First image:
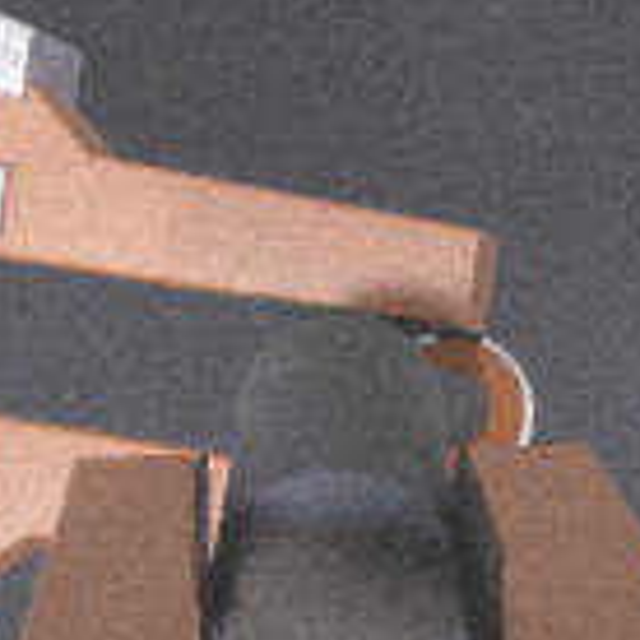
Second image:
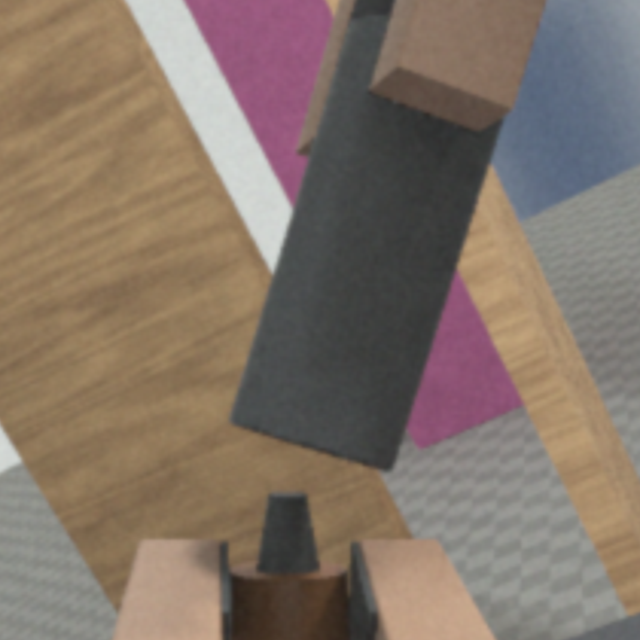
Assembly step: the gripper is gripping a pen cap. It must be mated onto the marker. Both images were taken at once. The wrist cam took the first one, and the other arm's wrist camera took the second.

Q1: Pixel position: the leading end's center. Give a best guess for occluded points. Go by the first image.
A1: (341, 410)
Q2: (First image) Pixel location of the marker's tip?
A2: (451, 407)
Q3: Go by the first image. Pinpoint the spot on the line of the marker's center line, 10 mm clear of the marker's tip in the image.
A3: (450, 405)
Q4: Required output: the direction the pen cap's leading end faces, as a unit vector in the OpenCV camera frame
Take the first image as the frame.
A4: [0.05, -0.33, 0.94]
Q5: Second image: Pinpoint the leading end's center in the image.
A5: (309, 448)
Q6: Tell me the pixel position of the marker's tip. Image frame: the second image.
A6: (287, 494)
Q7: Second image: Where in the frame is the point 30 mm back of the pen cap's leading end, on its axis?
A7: (389, 189)
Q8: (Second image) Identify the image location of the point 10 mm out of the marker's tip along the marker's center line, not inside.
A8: (287, 410)
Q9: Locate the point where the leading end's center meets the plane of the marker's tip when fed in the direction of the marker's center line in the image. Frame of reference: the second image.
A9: (309, 505)
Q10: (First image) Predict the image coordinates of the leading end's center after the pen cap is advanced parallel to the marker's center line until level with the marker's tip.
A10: (345, 411)
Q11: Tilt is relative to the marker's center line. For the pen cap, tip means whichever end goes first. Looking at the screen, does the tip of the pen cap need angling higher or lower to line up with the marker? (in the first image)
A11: Lower
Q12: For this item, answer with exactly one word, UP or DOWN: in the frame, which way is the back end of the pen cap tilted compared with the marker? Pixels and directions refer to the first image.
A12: DOWN
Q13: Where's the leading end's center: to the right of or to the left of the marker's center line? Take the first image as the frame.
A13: Left
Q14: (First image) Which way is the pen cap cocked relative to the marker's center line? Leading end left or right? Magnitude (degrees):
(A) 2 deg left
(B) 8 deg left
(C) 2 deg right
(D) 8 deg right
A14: A
